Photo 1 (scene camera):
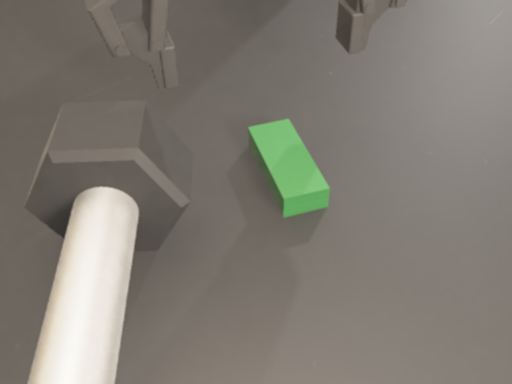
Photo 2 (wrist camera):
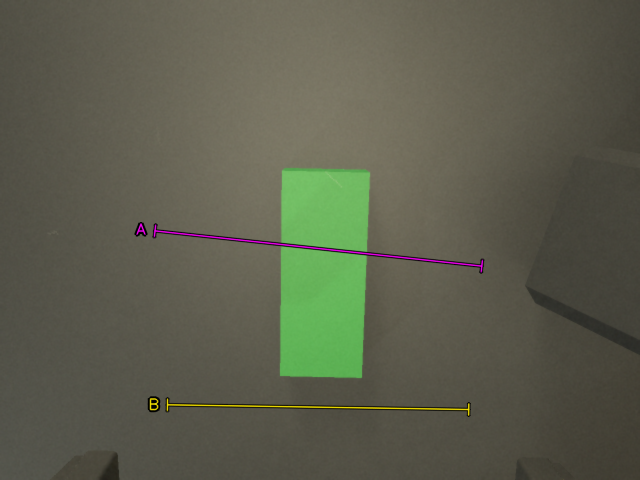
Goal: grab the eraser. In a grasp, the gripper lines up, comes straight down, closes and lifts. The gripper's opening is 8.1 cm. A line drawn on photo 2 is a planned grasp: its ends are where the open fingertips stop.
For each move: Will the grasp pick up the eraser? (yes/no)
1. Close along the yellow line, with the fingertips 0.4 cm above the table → no
